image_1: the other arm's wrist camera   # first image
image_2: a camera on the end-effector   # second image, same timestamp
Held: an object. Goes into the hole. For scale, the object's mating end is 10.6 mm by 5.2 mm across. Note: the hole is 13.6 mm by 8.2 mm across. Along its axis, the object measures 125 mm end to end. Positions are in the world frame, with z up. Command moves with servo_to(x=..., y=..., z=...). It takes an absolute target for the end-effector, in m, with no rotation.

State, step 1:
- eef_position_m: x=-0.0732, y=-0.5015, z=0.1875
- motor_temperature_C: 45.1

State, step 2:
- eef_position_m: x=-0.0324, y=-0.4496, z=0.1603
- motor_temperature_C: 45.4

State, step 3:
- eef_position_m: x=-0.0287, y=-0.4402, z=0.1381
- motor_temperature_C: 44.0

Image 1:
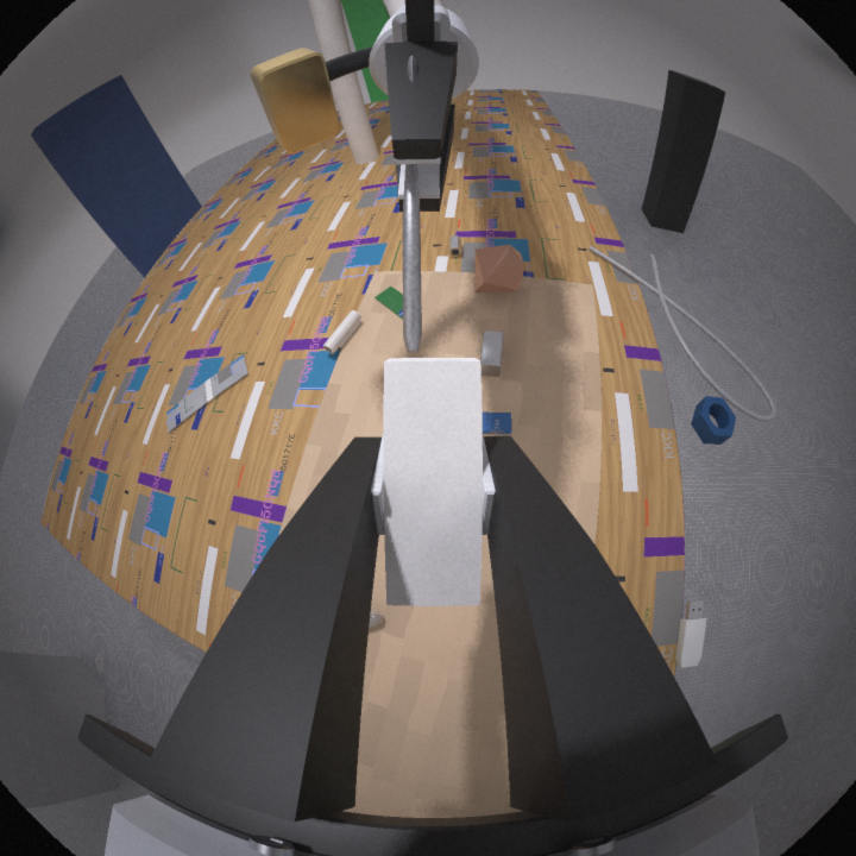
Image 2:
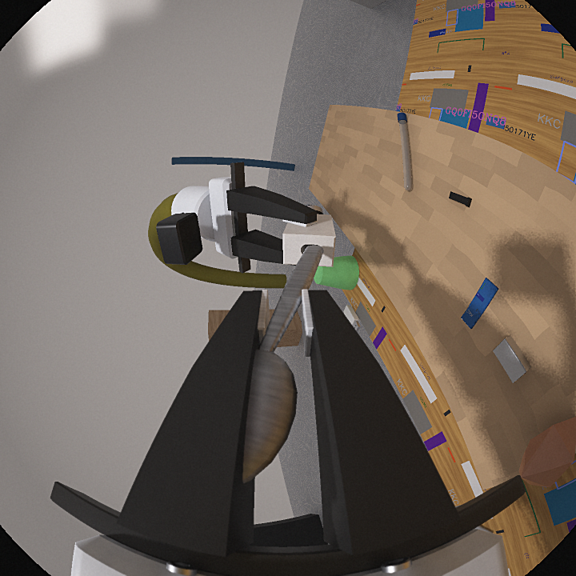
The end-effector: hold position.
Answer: servo_to(x=-0.0287, y=-0.4402, z=0.1381)

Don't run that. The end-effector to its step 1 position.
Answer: servo_to(x=-0.0732, y=-0.5015, z=0.1875)

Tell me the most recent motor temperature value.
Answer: 44.0 C
